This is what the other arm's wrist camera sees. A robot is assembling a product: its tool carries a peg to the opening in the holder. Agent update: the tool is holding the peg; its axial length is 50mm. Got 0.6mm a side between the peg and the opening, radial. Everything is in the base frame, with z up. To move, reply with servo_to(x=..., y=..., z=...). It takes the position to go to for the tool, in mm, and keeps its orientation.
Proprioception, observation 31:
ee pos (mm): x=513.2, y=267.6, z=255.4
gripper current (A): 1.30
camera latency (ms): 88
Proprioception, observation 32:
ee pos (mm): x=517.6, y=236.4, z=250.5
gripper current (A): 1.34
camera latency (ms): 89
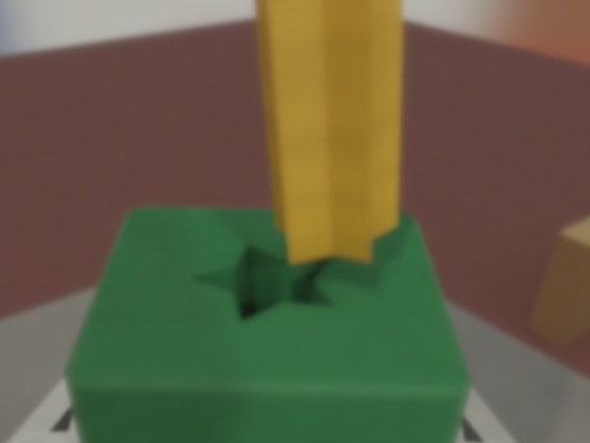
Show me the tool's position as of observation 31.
x=513.2, y=267.6, z=255.4

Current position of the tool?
x=517.6, y=236.4, z=250.5
